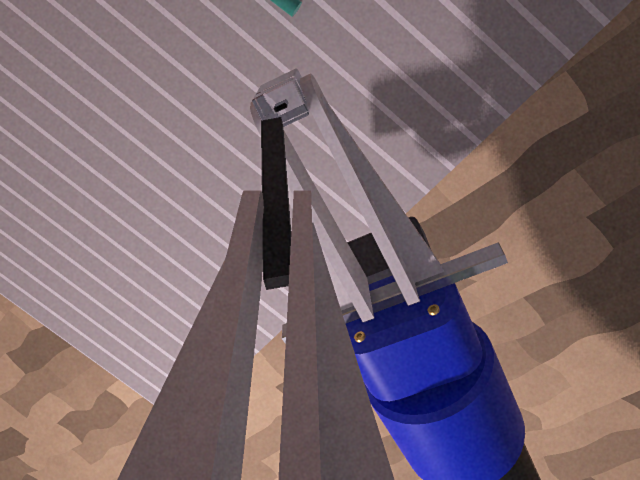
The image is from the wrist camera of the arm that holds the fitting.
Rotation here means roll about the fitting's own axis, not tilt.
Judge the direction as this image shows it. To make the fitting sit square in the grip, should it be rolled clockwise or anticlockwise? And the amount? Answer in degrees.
Clockwise, 9°
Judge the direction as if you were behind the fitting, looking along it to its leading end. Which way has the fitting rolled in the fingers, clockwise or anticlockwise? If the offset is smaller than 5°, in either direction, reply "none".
Anticlockwise
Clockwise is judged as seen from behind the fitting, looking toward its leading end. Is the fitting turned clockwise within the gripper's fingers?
No
